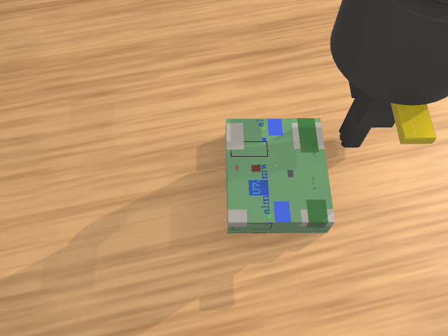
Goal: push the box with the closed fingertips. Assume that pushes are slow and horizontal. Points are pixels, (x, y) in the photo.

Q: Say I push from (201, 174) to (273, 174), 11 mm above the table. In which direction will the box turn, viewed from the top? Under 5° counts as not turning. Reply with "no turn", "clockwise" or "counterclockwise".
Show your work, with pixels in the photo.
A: In the photo, it goes mostly right.
The center of mass is at (275, 174).
The push's line passes through the center of mass.
Pushing right, through the center of mass, slides it with almost no turn.
Answer: no turn
